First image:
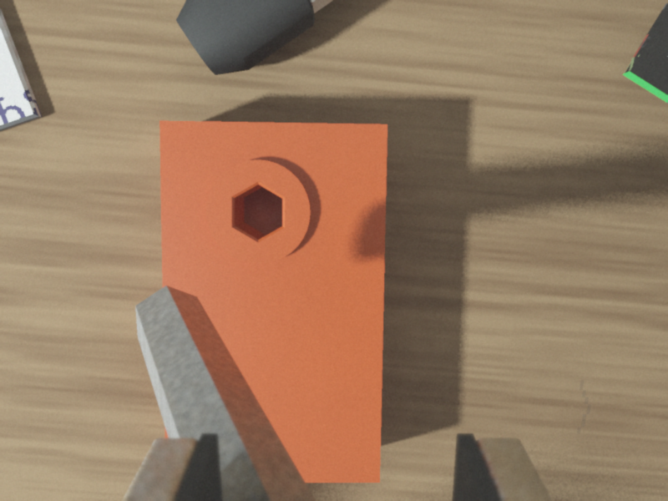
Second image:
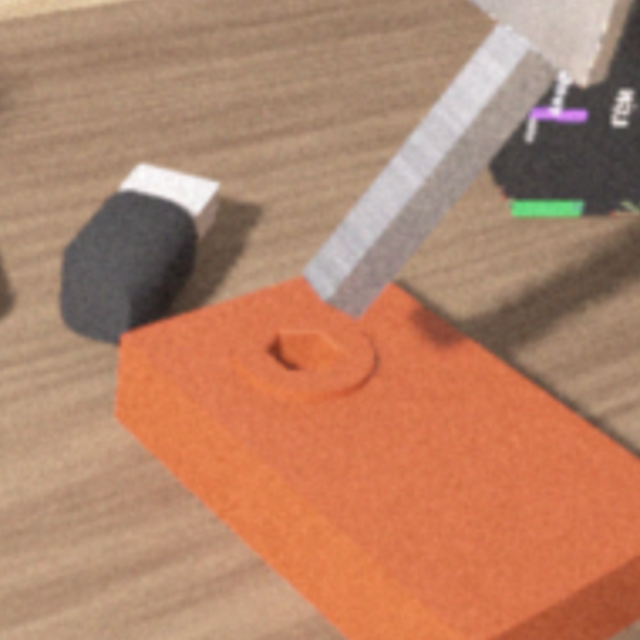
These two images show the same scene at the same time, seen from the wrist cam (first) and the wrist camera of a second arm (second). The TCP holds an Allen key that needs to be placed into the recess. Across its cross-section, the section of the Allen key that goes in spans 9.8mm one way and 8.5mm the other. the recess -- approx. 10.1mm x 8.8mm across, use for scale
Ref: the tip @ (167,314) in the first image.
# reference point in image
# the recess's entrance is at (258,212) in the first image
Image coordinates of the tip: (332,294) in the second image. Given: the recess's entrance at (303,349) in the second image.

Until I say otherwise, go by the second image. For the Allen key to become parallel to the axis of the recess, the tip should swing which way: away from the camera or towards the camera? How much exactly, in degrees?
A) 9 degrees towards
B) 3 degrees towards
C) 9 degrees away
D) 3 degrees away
C
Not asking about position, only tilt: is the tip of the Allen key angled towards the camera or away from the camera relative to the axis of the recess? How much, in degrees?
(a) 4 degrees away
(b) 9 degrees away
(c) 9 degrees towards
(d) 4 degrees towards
c
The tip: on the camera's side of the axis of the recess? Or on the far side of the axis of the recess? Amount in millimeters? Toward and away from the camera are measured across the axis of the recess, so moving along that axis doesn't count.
Camera's side, 17.5 mm
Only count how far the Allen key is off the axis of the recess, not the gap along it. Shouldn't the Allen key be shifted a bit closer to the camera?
No
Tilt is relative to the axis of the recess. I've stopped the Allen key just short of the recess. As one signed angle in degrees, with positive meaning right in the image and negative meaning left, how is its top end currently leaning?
29°
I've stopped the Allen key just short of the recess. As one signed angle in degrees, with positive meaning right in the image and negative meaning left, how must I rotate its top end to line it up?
-29°
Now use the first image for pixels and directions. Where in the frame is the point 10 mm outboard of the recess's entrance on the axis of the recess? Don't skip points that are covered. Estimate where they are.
(250,214)
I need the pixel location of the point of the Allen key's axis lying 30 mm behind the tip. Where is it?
(225,448)
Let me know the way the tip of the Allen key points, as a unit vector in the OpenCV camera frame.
[-0.46, -0.32, 0.83]
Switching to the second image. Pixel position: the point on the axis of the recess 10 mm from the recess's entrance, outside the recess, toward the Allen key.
(313,286)
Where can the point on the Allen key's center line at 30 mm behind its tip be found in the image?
(492,95)
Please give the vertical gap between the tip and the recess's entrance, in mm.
20.3 mm
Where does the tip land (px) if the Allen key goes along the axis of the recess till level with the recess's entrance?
(310,432)
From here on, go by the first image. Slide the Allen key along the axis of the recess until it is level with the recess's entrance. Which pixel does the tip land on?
(200,289)
